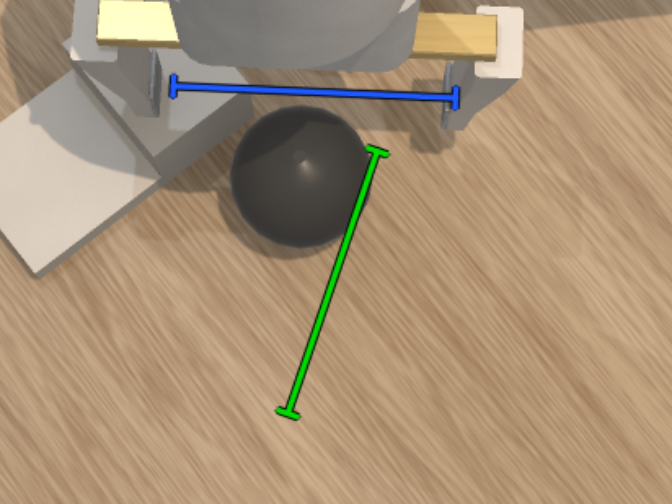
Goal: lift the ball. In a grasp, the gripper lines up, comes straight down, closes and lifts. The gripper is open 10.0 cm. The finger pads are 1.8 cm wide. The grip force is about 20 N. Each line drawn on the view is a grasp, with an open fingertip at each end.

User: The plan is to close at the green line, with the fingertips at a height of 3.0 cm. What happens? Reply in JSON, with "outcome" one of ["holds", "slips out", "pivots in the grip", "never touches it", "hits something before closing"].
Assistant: {"outcome": "hits something before closing"}
